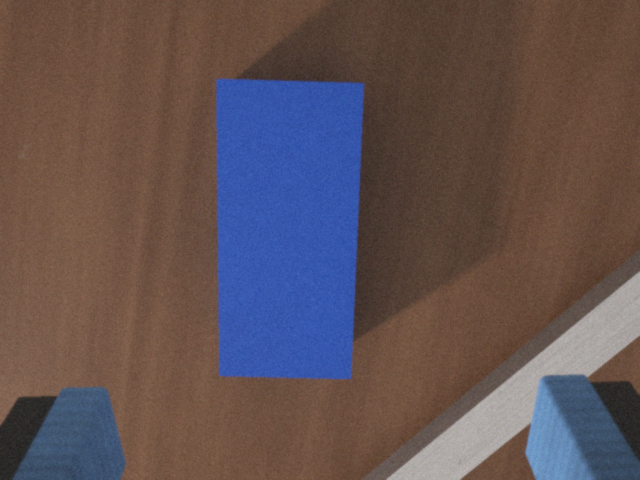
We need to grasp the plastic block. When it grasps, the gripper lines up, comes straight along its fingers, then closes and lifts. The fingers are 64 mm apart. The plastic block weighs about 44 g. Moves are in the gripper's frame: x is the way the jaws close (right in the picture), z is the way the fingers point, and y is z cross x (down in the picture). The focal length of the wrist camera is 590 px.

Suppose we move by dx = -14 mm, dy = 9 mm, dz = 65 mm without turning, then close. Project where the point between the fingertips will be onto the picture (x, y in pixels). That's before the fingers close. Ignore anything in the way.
(268, 263)

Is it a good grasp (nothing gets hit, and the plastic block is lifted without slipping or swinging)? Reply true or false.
true
